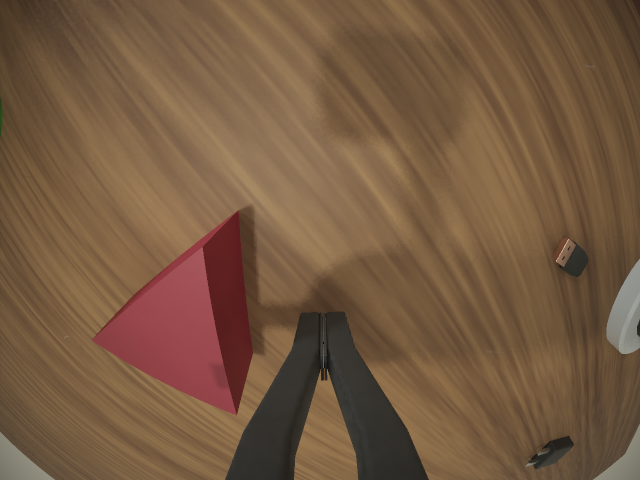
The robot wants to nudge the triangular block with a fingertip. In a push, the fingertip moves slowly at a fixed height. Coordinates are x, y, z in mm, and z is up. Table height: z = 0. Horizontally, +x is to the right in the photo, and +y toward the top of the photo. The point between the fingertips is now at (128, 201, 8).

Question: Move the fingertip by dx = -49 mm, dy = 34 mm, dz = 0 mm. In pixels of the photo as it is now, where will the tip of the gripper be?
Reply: (204, 253)

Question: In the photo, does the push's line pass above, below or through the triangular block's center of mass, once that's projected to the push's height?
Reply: Above it

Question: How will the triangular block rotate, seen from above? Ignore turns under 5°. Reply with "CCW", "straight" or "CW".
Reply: CCW

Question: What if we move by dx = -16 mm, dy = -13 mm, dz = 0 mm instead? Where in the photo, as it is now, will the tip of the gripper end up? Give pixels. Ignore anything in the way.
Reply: (288, 346)
